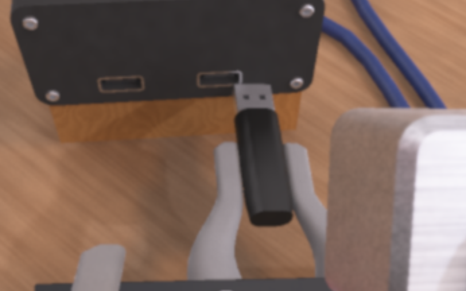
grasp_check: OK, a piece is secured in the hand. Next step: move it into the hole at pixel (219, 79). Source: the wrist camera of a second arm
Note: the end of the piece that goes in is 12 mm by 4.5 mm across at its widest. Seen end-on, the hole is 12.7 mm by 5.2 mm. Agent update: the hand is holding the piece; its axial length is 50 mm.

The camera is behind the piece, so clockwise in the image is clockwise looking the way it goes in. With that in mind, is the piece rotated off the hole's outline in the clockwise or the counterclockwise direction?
It's rotated off in the clockwise direction.
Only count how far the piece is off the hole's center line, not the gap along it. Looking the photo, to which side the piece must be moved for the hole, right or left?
Left
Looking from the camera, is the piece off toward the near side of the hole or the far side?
Far side
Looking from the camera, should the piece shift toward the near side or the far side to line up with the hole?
Near side
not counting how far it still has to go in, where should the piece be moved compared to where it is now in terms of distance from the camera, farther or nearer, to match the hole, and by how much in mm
nearer, 5.9 mm
